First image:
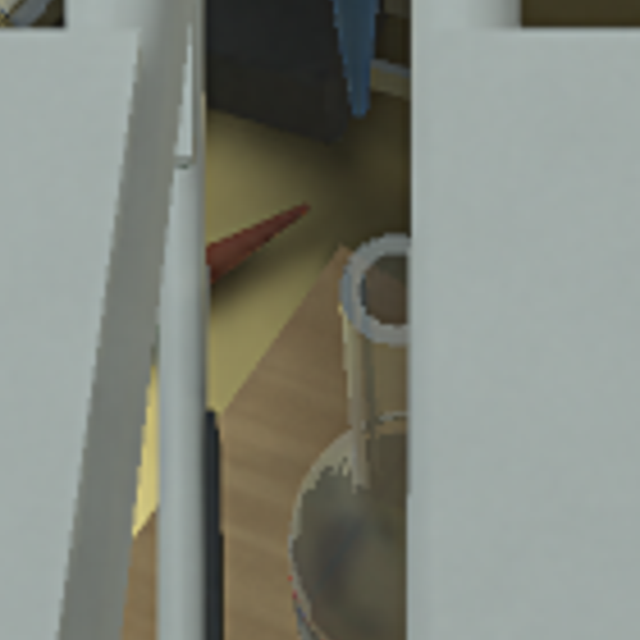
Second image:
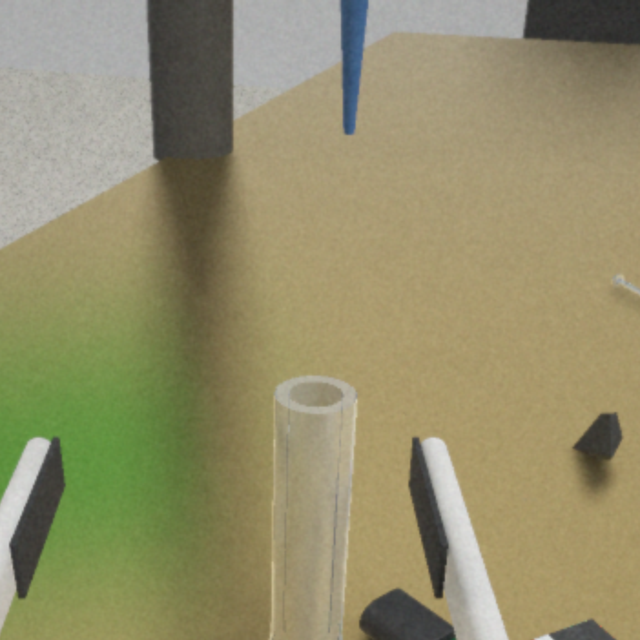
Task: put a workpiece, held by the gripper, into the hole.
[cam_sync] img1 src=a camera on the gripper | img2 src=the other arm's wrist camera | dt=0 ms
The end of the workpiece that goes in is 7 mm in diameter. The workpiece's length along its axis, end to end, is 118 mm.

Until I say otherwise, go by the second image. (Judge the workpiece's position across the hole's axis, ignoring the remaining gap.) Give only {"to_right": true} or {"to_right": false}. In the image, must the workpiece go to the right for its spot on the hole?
{"to_right": false}
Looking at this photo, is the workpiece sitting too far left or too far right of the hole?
It's sitting too far right.
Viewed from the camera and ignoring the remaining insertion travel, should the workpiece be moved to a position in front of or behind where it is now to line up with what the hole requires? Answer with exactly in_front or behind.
behind
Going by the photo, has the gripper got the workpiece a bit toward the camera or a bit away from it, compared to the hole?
A bit toward the camera, 1 mm.
